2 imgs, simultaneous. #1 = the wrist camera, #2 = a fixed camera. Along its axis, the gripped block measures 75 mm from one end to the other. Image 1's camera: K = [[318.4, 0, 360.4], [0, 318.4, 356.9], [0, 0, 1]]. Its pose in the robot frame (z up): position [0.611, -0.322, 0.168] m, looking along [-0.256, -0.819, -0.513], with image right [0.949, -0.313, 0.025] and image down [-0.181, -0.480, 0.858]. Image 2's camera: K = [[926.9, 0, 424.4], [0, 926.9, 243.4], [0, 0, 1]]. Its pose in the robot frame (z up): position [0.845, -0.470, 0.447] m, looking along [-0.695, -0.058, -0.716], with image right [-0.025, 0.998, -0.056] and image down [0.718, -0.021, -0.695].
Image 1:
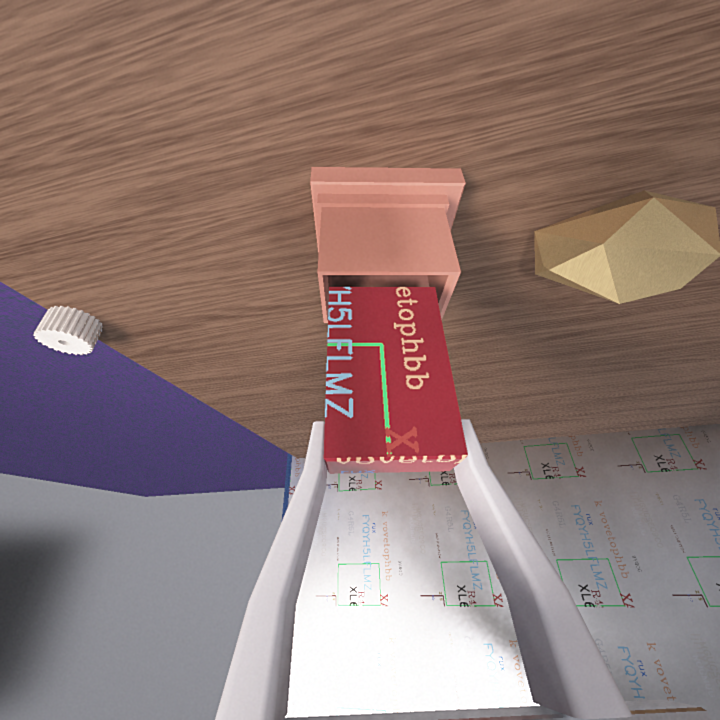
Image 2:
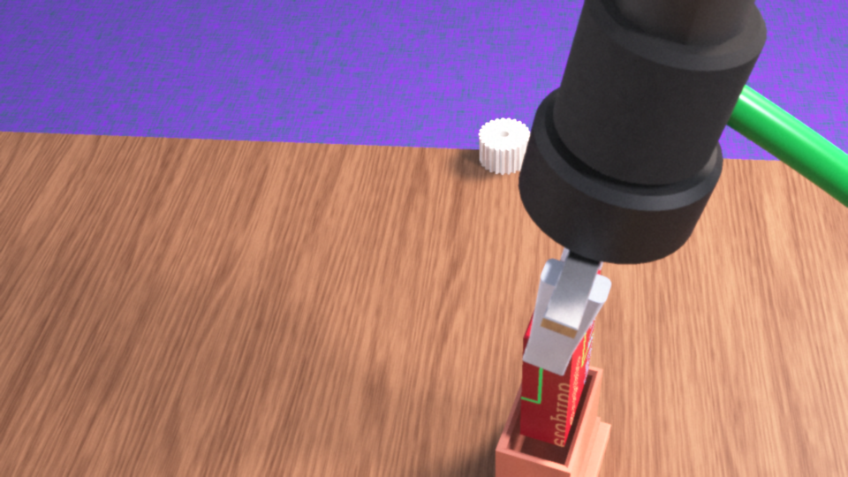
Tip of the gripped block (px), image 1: x=380, y=301
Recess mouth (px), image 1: x=385, y=299
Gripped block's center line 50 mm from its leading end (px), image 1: x=388, y=400
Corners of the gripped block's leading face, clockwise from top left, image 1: x=331, y=287, x=432, y=286, x=423, y=314, x=333, y=314
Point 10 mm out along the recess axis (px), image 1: x=387, y=316
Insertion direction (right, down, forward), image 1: [-0.03, -0.86, 0.51]
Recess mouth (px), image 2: x=550, y=408
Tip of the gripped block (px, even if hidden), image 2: x=555, y=402
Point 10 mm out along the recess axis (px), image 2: x=551, y=396
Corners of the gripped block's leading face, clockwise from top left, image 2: x=548, y=361, x=586, y=371, x=562, y=446, x=522, y=434
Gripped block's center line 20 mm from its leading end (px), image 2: x=557, y=377
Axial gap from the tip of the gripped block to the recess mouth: 2 mm
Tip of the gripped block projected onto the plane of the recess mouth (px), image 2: x=555, y=404
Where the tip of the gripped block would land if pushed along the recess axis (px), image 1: x=380, y=298
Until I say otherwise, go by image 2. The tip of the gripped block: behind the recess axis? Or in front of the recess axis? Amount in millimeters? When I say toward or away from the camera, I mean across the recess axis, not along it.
Behind, 2 mm
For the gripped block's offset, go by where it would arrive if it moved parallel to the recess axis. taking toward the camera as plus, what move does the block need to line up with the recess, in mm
+2 mm
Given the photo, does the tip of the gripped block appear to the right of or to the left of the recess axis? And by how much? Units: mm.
Right, 2 mm
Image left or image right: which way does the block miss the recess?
Image right
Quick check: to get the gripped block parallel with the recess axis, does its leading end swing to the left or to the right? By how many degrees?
0°
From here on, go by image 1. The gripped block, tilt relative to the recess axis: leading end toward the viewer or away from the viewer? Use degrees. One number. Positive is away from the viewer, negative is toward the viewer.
0
